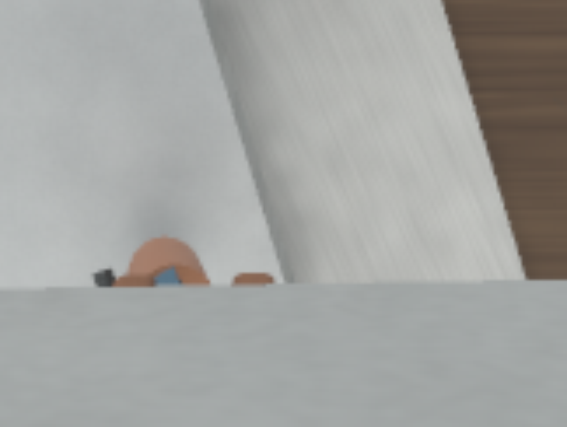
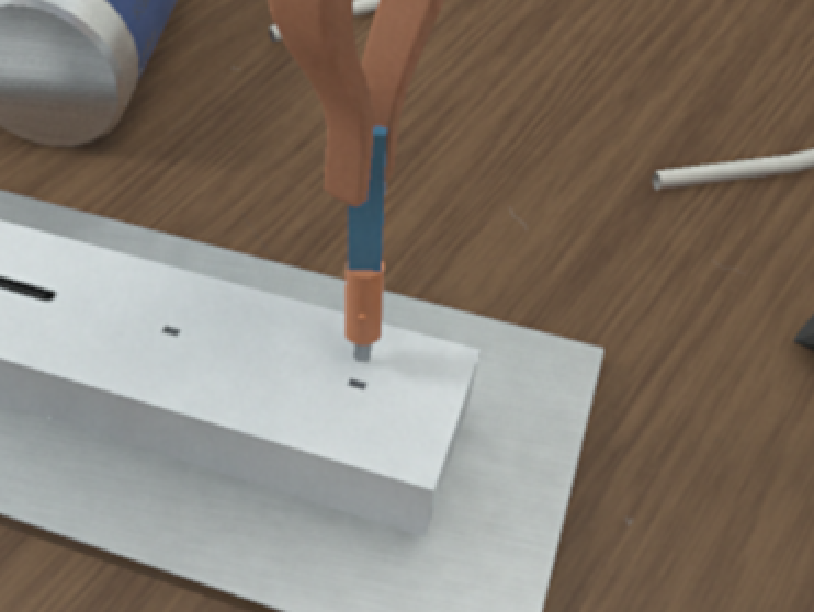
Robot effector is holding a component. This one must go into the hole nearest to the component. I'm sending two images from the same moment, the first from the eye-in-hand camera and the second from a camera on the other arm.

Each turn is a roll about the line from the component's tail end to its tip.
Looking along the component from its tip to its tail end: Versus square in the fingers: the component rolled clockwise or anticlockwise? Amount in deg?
30° clockwise
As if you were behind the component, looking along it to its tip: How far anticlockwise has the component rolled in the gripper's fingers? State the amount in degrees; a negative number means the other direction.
30
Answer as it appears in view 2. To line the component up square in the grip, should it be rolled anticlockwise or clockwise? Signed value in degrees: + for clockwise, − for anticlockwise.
30
